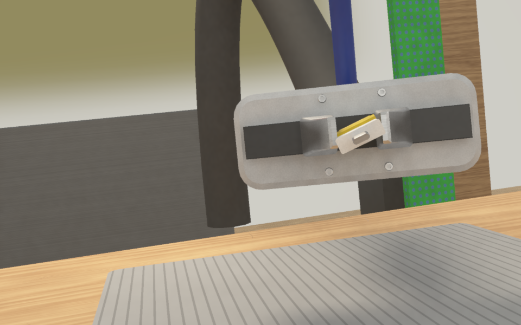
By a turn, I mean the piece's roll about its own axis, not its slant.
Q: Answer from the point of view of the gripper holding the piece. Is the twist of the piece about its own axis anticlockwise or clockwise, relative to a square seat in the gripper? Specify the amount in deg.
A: Clockwise, 21 degrees
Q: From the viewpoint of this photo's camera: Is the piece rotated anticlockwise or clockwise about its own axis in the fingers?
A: Anticlockwise
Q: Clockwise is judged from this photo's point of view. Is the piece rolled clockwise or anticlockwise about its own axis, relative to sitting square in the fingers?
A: Anticlockwise
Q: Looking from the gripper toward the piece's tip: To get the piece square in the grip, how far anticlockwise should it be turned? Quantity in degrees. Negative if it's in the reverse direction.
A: 21
